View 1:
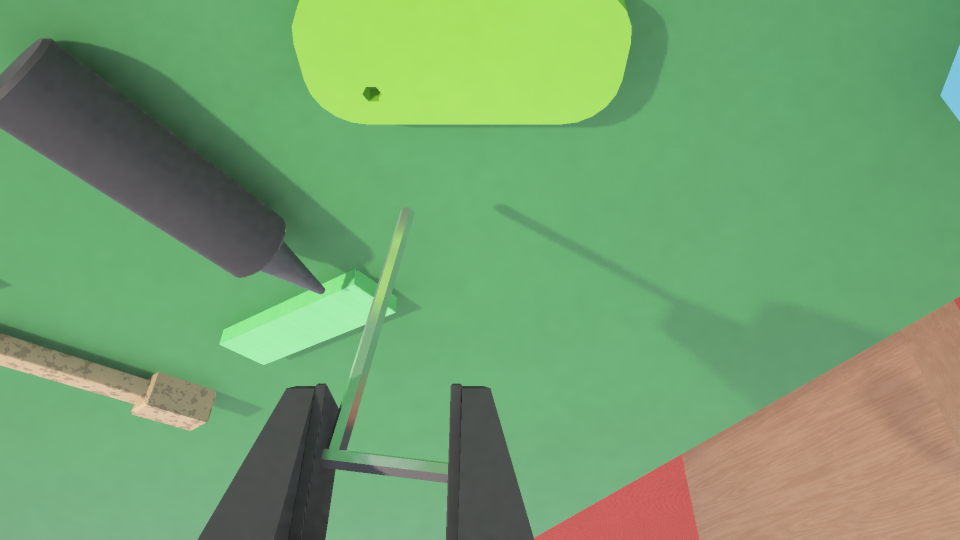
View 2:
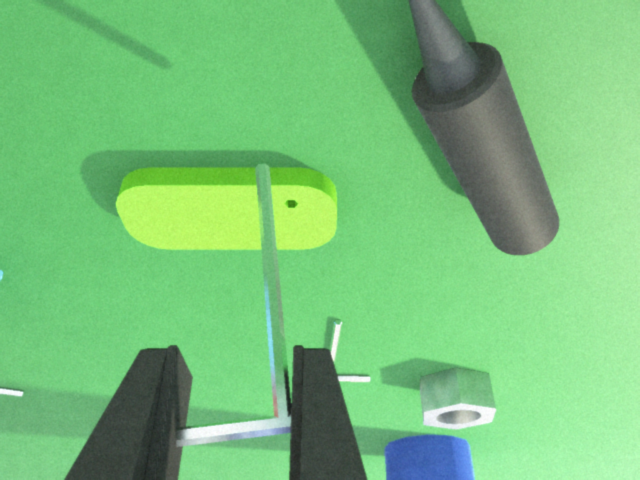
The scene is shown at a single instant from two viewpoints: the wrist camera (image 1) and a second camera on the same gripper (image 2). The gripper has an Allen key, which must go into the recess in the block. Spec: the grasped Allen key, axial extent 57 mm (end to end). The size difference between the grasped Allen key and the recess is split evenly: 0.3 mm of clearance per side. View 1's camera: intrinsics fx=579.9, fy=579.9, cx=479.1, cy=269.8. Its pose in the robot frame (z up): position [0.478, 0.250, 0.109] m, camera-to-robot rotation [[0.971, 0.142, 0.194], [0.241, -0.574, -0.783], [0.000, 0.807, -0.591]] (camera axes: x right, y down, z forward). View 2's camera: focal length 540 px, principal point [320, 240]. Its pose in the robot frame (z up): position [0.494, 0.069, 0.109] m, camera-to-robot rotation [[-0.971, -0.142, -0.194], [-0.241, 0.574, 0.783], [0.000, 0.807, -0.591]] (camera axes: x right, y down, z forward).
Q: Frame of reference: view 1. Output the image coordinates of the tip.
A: [407, 211]

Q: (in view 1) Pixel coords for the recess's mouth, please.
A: [372, 94]

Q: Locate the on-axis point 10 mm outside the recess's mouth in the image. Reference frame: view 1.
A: [366, 129]

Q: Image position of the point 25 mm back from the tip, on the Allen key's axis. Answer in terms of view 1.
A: [380, 302]

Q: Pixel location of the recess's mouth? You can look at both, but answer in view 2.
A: [291, 203]

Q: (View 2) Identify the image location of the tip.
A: [262, 167]

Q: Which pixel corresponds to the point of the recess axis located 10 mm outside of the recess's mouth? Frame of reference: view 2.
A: [290, 233]

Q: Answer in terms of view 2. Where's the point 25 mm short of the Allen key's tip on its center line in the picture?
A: [270, 265]

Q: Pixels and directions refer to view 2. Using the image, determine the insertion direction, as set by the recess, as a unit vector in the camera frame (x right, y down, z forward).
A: [0.00, -0.81, 0.59]

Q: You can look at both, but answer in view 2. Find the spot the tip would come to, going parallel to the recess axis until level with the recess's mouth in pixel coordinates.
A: [264, 138]

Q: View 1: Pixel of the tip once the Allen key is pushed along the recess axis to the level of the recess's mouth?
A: [410, 181]

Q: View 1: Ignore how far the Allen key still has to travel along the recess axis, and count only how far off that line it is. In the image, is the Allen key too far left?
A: No

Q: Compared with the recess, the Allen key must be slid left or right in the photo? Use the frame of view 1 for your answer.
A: Left

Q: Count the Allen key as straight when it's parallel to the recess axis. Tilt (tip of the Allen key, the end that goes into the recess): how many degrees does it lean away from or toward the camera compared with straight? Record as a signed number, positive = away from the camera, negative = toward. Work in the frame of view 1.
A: 4°

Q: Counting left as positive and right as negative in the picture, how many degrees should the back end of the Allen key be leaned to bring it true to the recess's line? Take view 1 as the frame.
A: -8°

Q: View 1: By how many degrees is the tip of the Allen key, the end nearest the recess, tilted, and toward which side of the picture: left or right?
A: 8° to the right

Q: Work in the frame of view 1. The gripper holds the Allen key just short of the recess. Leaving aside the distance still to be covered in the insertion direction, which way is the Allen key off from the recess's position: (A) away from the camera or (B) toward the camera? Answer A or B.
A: A
